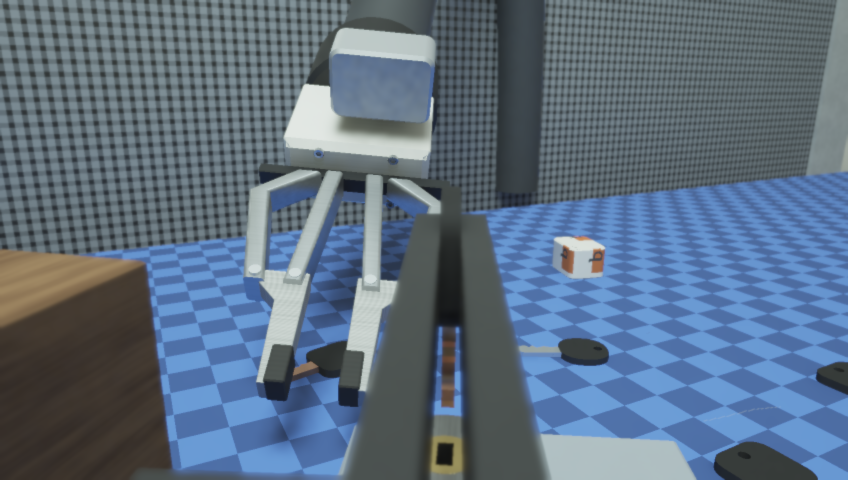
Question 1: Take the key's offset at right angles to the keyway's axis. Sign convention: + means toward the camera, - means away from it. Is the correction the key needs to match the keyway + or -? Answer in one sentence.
The correction is +.
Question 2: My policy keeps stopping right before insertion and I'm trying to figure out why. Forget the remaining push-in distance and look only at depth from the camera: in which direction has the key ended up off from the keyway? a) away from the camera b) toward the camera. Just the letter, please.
a
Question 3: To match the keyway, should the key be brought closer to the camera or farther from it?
Closer
